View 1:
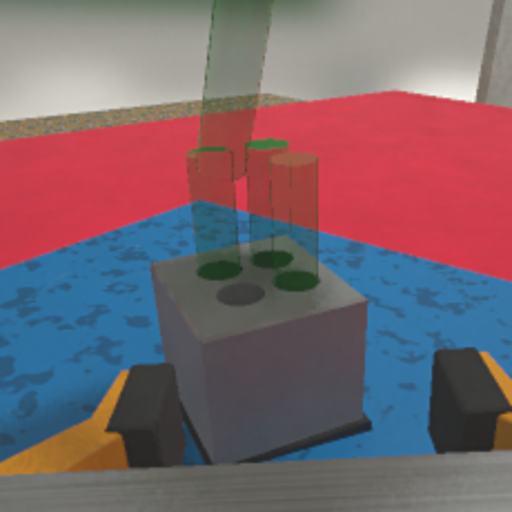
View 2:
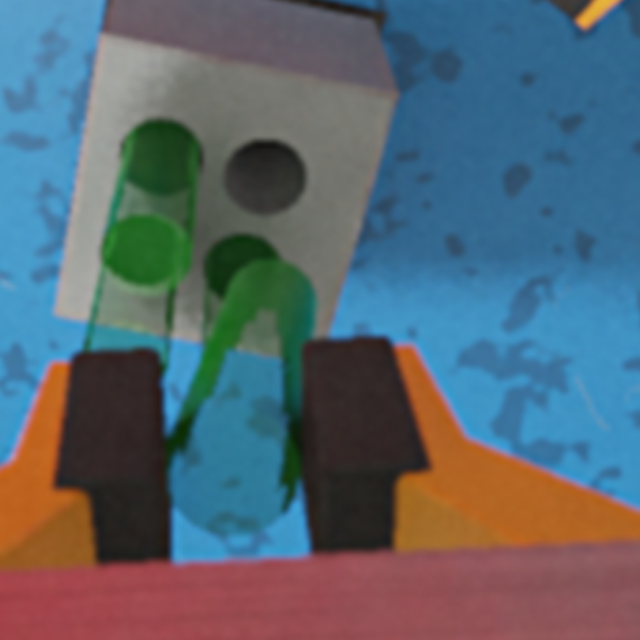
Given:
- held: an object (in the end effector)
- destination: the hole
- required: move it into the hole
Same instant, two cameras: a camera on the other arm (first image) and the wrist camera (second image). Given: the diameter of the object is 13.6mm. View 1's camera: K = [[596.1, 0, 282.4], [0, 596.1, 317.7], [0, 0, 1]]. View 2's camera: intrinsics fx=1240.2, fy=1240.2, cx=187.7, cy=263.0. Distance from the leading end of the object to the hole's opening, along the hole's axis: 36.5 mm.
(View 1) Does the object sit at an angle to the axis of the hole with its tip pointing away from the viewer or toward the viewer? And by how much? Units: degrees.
away, 11 degrees
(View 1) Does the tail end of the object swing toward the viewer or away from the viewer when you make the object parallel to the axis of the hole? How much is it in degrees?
away, 11 degrees
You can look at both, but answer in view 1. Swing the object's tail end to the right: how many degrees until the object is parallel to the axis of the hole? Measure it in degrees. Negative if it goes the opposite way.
-12
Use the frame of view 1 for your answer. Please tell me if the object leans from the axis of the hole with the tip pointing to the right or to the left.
left
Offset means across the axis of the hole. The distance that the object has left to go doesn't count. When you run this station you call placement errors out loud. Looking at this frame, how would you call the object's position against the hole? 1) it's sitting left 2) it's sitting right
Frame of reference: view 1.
1
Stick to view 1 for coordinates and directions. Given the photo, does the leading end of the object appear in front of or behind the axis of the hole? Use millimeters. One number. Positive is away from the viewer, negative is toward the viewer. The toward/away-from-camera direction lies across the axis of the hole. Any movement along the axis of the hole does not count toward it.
+3.7
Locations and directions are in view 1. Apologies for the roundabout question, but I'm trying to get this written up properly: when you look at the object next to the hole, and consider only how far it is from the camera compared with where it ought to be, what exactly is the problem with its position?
It's too far from the camera
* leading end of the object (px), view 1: [220, 170]
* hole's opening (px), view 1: [240, 294]
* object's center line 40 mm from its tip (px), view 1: [242, 11]
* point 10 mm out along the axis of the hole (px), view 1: [238, 263]
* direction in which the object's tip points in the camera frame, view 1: [-0.19, 0.76, 0.63]
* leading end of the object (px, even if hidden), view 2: [272, 301]
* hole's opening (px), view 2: [265, 177]
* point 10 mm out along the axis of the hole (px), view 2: [266, 201]
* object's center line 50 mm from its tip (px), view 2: [245, 408]
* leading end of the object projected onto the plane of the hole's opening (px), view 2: [268, 202]
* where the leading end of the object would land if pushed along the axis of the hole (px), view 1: [230, 289]
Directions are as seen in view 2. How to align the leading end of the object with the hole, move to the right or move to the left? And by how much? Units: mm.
left, 0.3 mm
